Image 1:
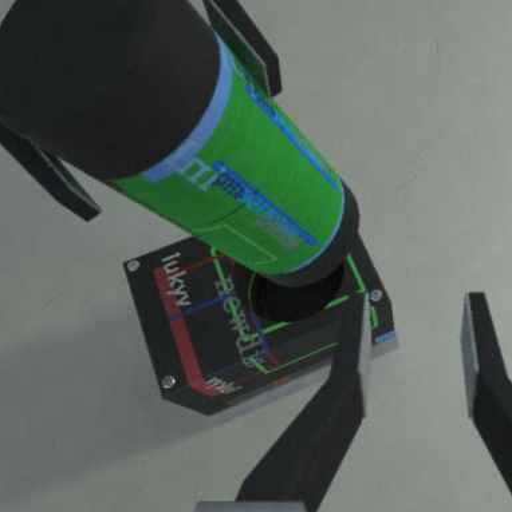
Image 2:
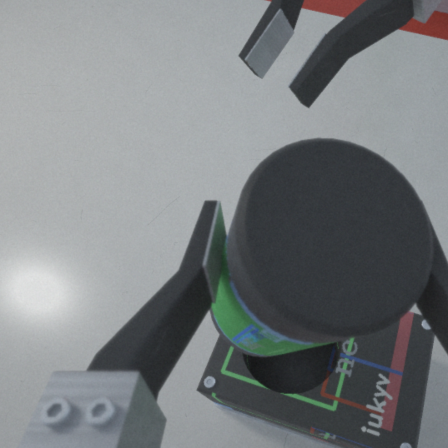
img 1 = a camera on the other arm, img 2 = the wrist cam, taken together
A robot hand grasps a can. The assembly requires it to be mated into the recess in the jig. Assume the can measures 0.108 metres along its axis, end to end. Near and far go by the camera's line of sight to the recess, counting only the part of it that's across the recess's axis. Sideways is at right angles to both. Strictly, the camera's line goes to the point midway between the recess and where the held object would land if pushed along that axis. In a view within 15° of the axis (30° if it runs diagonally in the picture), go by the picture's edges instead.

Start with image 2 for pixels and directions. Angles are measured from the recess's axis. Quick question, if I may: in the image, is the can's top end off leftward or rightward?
It is off 13° rightward.
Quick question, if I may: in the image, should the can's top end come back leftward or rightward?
It should come back 13° leftward.
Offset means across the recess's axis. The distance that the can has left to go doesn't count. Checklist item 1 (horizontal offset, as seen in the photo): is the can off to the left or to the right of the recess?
Left
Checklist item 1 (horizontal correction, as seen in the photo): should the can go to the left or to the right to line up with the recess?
Right
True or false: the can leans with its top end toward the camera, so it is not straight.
True
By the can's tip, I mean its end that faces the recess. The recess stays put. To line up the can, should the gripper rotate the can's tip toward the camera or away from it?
Rotate the tip 13° toward the camera.
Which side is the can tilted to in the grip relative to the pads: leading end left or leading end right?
left
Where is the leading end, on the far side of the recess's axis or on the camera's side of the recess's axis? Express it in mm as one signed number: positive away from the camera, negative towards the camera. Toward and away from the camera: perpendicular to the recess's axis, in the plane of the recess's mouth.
11.6
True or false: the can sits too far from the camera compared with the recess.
True
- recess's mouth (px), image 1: (288, 269)
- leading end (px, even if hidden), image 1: (305, 230)
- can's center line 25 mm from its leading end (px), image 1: (272, 202)
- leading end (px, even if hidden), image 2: (263, 301)
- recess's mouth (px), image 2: (291, 340)
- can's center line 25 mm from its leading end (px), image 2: (273, 291)
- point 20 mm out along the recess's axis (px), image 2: (290, 330)
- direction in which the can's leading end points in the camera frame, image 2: [-0.27, 0.33, 0.90]
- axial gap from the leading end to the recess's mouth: 36.0 mm
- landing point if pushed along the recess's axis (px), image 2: (269, 323)
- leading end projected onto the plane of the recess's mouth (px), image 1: (320, 267)
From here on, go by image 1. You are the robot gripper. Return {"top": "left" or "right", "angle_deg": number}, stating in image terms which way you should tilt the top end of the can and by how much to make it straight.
{"top": "right", "angle_deg": 17}
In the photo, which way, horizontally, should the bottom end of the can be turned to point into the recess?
Left
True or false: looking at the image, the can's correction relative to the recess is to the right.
False
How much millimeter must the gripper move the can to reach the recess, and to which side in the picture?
14.3 mm to the left
